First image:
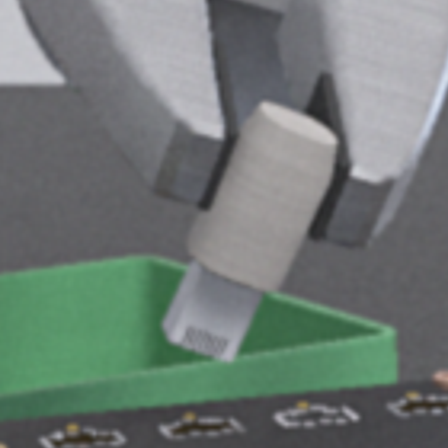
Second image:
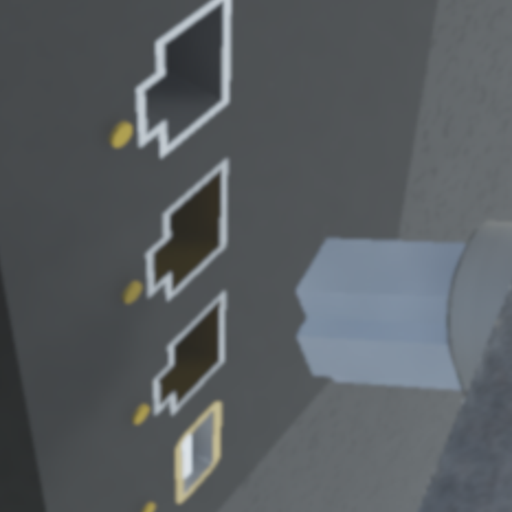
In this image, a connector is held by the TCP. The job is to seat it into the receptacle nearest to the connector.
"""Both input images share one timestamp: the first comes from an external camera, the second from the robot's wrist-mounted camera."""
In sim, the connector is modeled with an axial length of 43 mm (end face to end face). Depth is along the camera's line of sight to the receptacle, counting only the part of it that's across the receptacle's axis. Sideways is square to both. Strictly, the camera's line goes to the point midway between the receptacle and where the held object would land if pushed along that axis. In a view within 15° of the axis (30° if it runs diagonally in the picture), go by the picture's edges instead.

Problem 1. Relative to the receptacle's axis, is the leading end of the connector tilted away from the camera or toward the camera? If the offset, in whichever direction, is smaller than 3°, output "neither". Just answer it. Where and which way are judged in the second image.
away
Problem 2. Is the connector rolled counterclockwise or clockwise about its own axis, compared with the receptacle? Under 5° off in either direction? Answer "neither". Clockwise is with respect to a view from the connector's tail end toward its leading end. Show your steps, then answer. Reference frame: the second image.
Across its leading end, its midline runs from (307, 346) to (347, 276)
Matched to the receptacle, that would run from (308, 347) to (346, 275)
So it's rolled about 2° clockwise
Final answer: neither
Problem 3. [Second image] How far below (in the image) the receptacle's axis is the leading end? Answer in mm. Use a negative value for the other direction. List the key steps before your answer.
Leading end at (328, 310), receptacle at (196, 230)
Gap along the axis ≈ 14.9 mm
Pushed straight in, it lands at (195, 231)
Its miss has a component of 0.6 px down in the image
Scale that way ≈ 11.22 px/mm
Offset = 0.6 / 11.22 = 0.1 mm
Final answer: 0.1
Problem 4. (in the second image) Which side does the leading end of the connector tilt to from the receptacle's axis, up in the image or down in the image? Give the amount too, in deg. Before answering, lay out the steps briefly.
Leading end at (328, 310)
10 mm back along its center line: (429, 315)
If it were straight, that would be at (420, 365)
The difference has a component of 47.1 px up in the image
At about 11.59 px/mm, that's 47.1 / 11.59 = 4.1 mm
Its tail end leans asin(4.1 / 10) = 24° that way, so its leading end points down in the image
Final answer: down, 24°
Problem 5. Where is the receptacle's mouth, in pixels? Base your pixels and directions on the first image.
(201, 428)
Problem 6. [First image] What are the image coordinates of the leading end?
(196, 344)
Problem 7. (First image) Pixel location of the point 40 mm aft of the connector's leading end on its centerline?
(291, 139)
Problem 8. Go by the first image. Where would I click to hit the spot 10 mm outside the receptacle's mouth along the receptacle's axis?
(198, 372)
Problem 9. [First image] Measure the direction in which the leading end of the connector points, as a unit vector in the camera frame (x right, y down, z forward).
[-0.46, 0.81, 0.37]
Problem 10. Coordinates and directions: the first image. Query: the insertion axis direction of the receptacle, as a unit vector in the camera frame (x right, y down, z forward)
[0.00, 0.94, 0.35]
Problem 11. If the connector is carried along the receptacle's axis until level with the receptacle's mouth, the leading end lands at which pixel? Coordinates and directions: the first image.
(201, 428)
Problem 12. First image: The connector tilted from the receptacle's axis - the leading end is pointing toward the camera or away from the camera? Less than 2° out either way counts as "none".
away
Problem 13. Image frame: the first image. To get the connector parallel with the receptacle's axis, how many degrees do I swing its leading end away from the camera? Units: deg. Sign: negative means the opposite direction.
-9
